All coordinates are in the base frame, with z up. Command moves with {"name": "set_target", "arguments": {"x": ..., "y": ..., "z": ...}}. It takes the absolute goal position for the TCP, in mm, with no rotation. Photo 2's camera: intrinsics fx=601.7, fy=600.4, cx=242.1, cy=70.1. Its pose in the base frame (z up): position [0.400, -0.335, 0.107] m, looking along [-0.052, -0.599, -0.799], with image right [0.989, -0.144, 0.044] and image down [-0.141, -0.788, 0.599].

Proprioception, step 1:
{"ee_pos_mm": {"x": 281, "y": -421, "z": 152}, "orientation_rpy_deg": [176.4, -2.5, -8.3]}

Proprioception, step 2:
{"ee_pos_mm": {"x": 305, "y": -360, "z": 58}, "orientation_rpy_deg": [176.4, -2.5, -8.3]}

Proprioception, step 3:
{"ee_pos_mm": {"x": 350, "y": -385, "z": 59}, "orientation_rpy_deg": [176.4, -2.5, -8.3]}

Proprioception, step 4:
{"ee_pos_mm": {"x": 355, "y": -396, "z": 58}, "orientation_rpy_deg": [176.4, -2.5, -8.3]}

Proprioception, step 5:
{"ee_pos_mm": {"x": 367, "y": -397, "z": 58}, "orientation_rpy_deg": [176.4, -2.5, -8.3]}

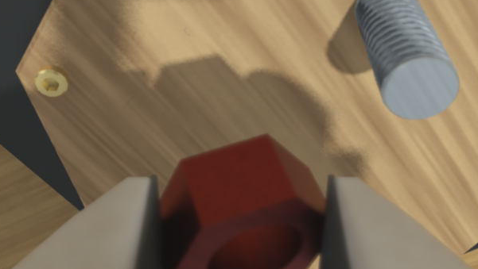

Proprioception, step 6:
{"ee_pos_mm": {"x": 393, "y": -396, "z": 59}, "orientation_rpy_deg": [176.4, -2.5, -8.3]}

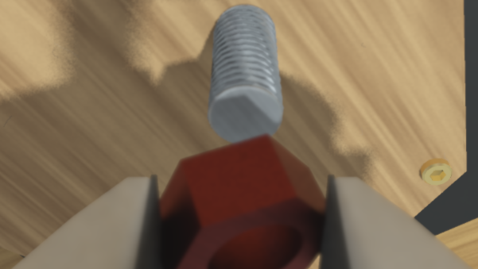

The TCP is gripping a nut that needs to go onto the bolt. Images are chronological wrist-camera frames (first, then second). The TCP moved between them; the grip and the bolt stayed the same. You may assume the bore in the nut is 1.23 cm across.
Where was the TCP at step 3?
{"x": 350, "y": -385, "z": 59}
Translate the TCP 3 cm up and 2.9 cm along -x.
{"name": "set_target", "arguments": {"x": 364, "y": -396, "z": 89}}
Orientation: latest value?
[176.4, -2.5, -8.3]
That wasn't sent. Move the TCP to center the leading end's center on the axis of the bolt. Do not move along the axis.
{"name": "set_target", "arguments": {"x": 395, "y": -396, "z": 59}}
